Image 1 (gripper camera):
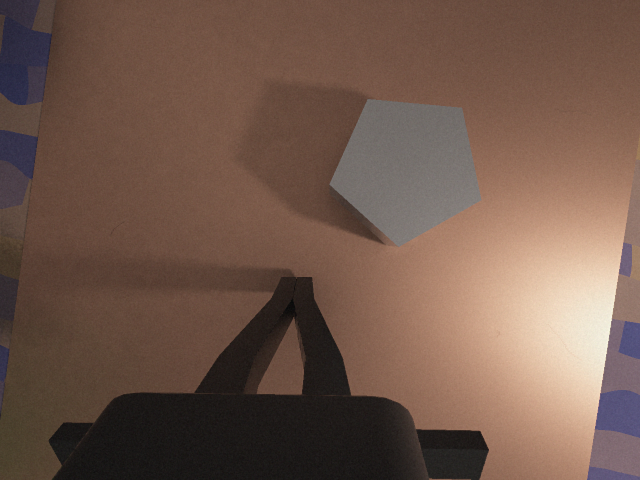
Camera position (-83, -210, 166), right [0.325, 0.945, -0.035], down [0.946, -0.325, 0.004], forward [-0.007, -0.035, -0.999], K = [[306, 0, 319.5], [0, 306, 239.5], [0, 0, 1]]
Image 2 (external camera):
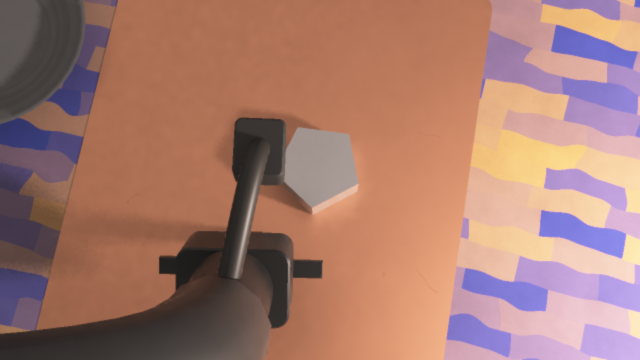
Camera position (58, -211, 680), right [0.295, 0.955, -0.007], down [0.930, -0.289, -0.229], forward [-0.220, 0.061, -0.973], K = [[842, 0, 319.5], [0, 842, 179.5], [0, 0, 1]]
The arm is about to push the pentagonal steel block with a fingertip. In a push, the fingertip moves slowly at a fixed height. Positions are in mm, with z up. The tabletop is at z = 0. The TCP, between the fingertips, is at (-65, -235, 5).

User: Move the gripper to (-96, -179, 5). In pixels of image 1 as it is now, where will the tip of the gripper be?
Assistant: (378, 196)

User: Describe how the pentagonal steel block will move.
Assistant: It slides along with almost no turn.
